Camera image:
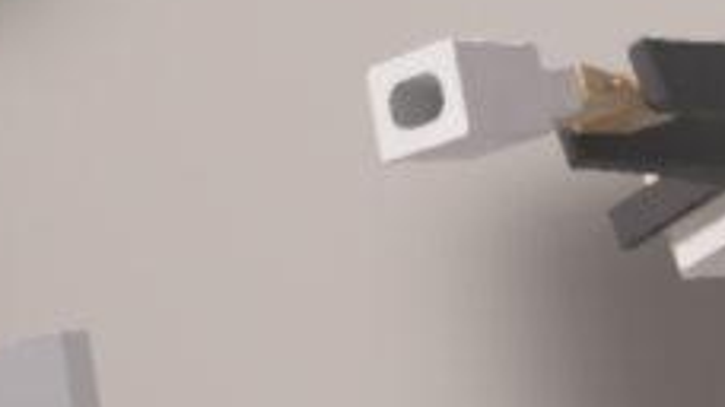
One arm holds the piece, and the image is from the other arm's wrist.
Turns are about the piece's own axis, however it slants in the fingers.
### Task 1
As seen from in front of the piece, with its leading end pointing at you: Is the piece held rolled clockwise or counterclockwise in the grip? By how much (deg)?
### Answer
14° clockwise
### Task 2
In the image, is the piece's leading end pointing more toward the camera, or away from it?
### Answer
toward
